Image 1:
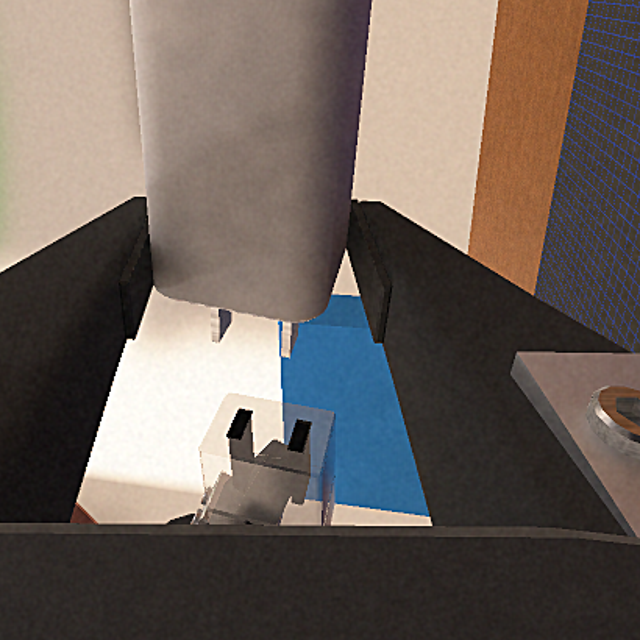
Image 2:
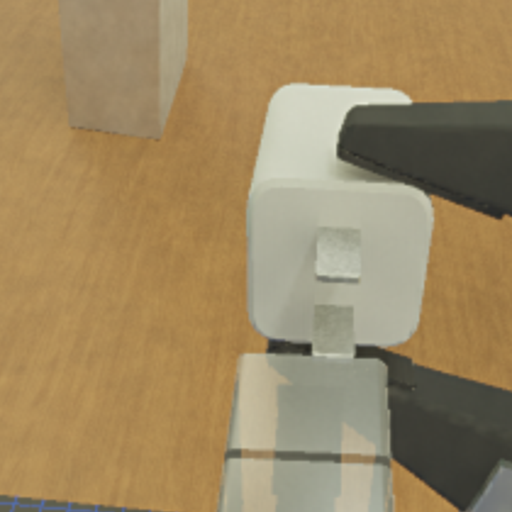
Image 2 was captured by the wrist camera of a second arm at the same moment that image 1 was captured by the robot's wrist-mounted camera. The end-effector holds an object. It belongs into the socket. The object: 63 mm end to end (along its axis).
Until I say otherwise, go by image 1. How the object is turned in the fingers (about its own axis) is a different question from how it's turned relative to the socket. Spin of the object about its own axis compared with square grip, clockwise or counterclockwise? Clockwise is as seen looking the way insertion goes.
Clockwise
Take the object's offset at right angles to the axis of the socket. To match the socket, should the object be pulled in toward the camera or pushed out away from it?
Pushed out
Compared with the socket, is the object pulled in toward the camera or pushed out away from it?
Pulled in
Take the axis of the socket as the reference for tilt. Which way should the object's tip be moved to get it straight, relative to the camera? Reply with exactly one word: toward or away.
toward
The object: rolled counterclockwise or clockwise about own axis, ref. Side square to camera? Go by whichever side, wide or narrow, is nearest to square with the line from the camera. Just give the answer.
Clockwise
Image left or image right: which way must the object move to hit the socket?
Image right
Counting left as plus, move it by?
-2 mm
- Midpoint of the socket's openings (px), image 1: (269, 429)
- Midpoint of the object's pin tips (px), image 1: (255, 339)
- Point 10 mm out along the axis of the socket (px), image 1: (267, 391)
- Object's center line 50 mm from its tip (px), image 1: (260, 48)
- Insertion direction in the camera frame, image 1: [0.04, 0.91, 0.42]
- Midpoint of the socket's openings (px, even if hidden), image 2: (308, 437)
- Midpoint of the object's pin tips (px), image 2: (335, 320)
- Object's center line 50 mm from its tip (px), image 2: (338, 186)
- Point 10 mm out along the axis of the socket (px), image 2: (310, 386)
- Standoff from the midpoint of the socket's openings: 25 mm
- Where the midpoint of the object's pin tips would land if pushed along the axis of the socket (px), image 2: (334, 433)
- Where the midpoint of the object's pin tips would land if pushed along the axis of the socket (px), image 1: (261, 440)
